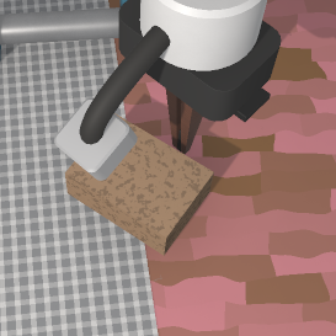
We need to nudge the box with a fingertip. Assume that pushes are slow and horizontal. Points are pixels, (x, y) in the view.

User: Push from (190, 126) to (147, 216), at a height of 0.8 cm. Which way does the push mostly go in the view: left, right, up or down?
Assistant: down

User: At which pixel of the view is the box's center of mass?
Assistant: (138, 183)

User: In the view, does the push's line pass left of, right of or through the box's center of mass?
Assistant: Right of it

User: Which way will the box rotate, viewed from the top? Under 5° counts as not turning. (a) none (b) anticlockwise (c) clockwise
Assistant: c
